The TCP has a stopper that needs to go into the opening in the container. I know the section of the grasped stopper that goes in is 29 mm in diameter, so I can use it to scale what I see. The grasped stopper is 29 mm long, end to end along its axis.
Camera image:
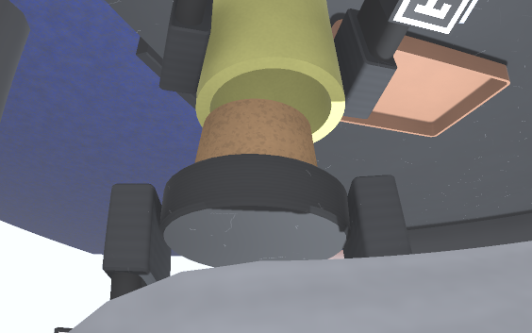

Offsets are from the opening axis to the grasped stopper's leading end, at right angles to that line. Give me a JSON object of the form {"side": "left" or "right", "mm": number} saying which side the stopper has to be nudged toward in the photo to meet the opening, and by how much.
{"side": "right", "mm": 3.6}

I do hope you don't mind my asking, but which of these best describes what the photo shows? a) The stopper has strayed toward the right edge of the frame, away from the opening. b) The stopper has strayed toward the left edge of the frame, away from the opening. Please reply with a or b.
b

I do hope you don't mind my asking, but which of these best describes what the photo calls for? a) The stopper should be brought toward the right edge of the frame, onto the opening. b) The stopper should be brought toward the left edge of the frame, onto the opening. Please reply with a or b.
a

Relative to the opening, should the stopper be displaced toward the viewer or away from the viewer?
Toward the viewer

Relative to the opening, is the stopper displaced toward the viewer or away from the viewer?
Away from the viewer

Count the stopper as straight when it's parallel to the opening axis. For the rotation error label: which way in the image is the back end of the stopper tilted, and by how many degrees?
Left, 3°

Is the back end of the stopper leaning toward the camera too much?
No

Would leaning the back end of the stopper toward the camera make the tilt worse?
No
